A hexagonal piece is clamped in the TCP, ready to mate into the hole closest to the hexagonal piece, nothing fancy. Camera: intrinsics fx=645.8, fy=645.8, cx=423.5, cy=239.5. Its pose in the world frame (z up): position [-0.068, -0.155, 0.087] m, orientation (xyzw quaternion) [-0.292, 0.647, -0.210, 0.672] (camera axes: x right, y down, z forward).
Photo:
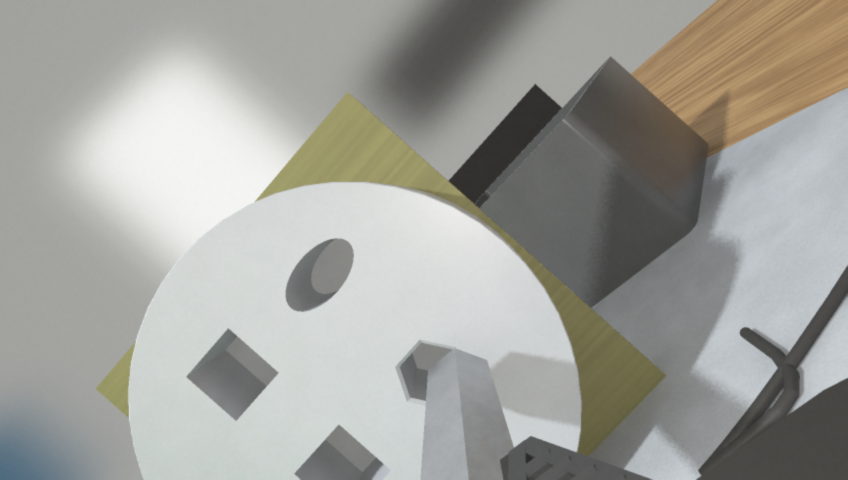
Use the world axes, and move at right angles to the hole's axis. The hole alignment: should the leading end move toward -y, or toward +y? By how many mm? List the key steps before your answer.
Move to the right ≈ -7.7 mm, along [0.01, -0.60, -0.80]
Move away from the viewer ≈ 1.6 mm, along [-0.02, 0.80, -0.60]
y: -7.7 × -0.6 + 1.6 × 0.8 = 5.9 mm
Final answer: 5.9 mm +y
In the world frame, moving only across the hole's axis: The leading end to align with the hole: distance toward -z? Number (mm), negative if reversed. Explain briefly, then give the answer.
Move to the right ≈ -7.7 mm, along [0.01, -0.60, -0.80]
Move away from the viewer ≈ 1.6 mm, along [-0.02, 0.80, -0.60]
z: -7.7 × -0.8 + 1.6 × -0.6 = 5.2 mm
Final answer: -5.2
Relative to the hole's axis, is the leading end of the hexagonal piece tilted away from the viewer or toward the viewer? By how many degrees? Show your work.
If it were straight, the hexagonal piece would be seen about 17° from end-on
It's seen about 15° from end-on
Its tail end leans 17 - 15 = 2° toward the viewer, so its leading end points away from the viewer
Final answer: 2 degrees away
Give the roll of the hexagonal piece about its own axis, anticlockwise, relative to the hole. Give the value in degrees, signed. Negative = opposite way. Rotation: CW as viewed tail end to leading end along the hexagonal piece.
-9
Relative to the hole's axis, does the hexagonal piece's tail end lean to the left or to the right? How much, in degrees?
2 degrees right
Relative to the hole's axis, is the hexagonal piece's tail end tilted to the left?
no
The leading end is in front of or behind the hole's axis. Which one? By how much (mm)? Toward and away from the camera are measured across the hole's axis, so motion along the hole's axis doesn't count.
1.6 mm in front
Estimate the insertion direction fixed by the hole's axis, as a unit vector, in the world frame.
[1.00, 0.02, 0.00]
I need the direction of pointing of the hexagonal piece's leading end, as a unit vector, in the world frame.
[1.00, 0.07, 0.01]
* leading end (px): [460, 381]
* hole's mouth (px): [431, 374]
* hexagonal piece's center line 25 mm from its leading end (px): [464, 412]
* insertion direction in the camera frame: [0.06, -0.08, 1.00]
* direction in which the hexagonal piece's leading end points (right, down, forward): [0.02, -0.05, 1.00]
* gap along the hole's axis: 9.0 mm
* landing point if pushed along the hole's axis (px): [460, 371]
